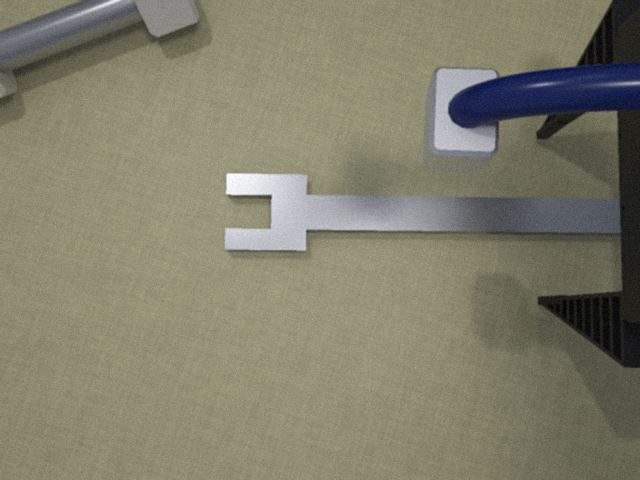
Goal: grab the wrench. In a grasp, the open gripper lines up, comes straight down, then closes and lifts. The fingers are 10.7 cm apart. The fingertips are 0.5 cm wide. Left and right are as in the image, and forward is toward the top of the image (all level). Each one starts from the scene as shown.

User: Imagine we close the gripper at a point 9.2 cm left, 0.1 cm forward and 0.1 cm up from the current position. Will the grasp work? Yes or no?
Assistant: Yes

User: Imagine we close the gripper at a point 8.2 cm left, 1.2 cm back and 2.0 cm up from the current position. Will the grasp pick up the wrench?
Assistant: No

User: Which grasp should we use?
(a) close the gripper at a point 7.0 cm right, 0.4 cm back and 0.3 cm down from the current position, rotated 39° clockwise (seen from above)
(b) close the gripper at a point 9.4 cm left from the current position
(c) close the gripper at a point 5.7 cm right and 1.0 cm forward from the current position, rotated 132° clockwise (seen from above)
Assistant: (b)

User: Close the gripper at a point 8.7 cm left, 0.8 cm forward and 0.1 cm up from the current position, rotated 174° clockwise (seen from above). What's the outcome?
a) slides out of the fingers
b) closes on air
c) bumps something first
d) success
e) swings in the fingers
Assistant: d
